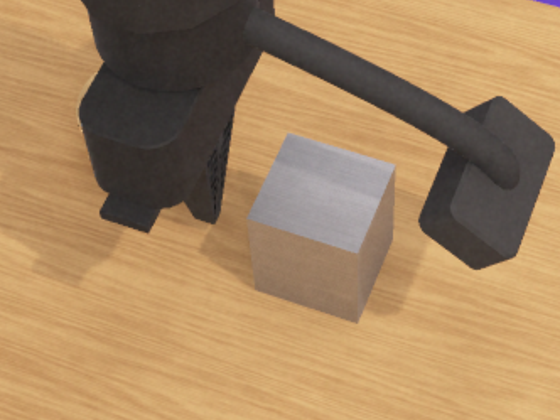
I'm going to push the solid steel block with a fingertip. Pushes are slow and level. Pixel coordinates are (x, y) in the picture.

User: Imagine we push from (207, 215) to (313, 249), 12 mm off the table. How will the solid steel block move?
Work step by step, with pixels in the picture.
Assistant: In the picture, it goes mostly right.
The center of mass is at (323, 229). Projected to the push's height, it's at (324, 251).
The push's line passes through the center of mass.
Pushing right, through the center of mass, slides it with almost no turn.
Answer: It slides along with almost no turn.
